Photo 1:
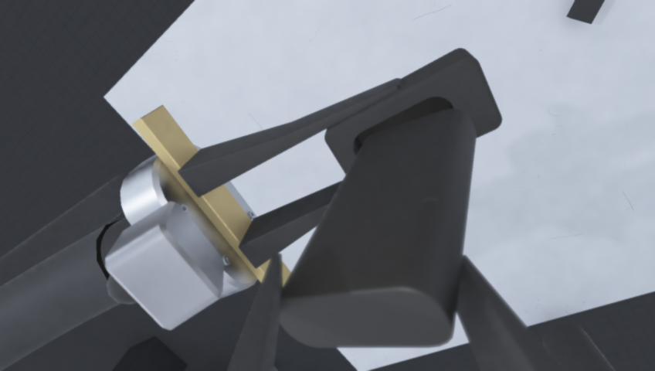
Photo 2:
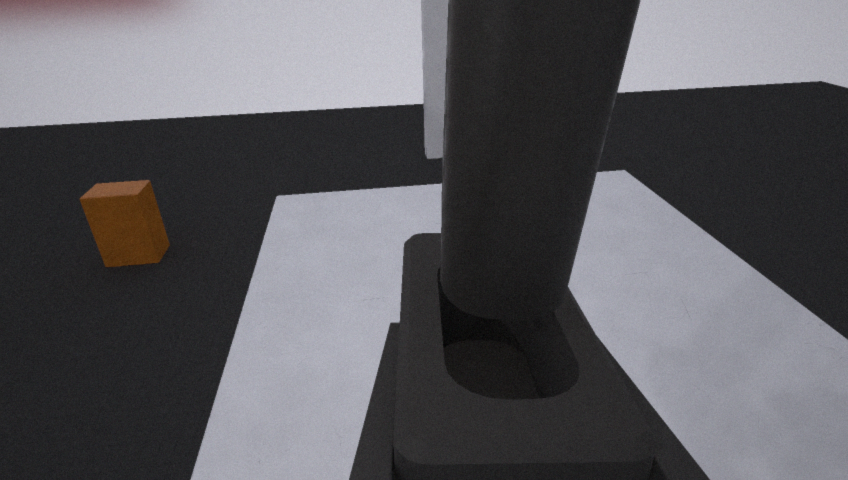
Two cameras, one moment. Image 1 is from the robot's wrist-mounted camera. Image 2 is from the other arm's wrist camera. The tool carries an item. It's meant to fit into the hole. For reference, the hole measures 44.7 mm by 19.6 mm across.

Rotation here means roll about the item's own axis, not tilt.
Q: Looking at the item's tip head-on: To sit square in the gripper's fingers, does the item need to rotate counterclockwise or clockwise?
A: Counterclockwise
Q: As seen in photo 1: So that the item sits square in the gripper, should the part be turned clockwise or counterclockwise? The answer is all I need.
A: Clockwise
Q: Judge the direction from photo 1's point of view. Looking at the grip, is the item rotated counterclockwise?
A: Yes
